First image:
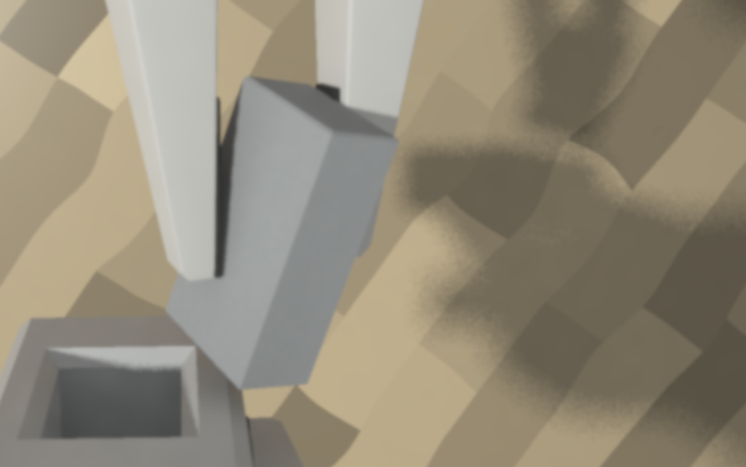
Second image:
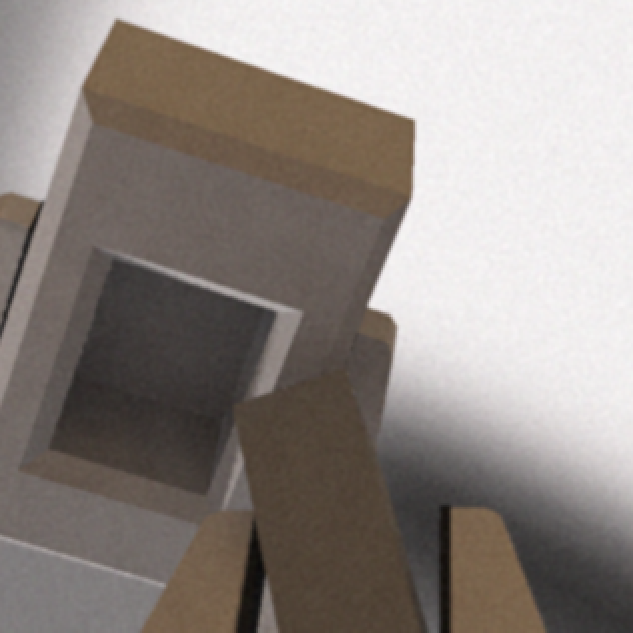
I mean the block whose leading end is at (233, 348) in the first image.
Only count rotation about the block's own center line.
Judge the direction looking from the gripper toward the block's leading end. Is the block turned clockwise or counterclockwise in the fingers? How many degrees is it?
counterclockwise, 11 deg
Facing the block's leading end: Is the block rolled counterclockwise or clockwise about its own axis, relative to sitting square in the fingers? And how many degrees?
clockwise, 11 deg
